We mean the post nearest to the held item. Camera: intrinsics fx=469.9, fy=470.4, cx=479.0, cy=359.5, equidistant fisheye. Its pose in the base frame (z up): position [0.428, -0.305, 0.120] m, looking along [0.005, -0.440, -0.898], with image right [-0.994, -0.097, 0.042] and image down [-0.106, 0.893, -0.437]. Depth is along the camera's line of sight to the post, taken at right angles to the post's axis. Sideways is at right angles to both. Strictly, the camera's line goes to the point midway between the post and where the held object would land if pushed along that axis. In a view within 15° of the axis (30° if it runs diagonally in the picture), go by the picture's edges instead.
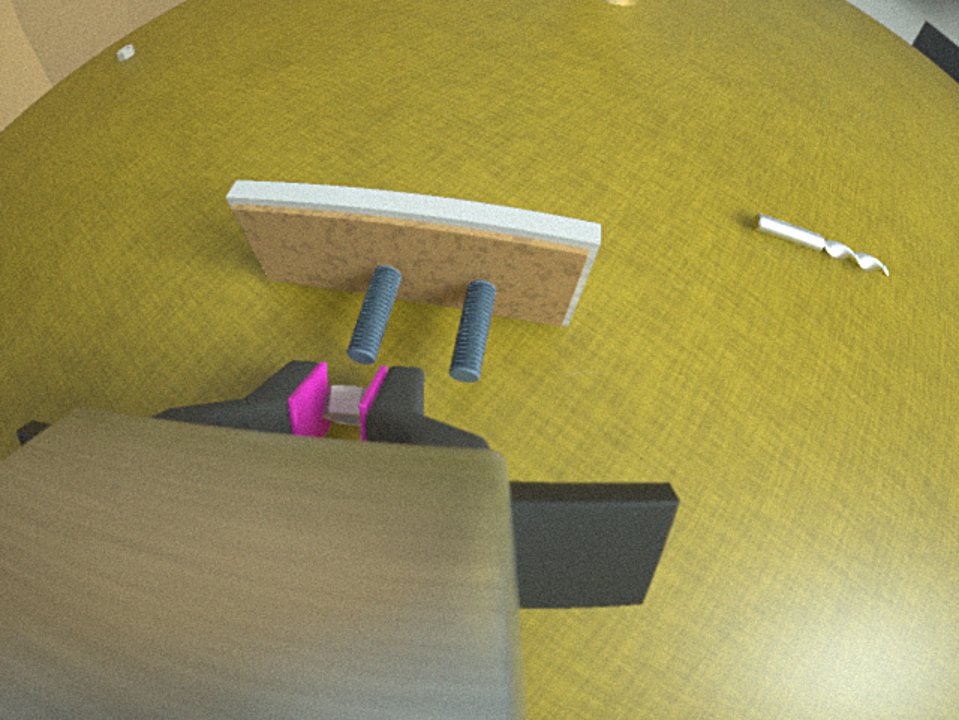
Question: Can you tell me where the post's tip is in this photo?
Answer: [360, 357]
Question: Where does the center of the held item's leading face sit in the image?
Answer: [352, 393]
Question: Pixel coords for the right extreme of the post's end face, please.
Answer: [375, 362]
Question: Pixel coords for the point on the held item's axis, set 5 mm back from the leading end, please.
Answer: [350, 412]
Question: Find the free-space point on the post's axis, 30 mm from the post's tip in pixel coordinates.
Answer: [327, 472]
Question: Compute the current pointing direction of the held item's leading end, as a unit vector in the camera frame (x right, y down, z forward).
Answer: [0.04, -0.93, 0.36]
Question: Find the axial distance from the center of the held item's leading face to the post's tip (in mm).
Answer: 8 mm
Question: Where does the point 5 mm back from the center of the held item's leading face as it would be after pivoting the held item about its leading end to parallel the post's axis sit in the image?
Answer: [347, 411]
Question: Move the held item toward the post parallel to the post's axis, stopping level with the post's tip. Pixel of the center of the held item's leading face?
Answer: [361, 363]
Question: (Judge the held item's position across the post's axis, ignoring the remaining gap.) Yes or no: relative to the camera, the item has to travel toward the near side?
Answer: Yes
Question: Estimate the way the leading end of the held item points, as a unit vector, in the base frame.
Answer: [0.06, -0.99, 0.09]
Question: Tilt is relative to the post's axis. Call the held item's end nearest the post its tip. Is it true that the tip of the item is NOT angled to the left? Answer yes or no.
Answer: no
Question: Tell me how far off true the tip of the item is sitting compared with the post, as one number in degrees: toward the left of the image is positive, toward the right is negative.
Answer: 9°
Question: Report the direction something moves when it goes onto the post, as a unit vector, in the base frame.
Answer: [-0.07, -1.00, 0.00]
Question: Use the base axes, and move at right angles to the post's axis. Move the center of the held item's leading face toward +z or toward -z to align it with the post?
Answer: +z
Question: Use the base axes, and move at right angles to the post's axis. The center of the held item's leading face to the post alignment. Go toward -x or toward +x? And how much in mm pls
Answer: 0 mm
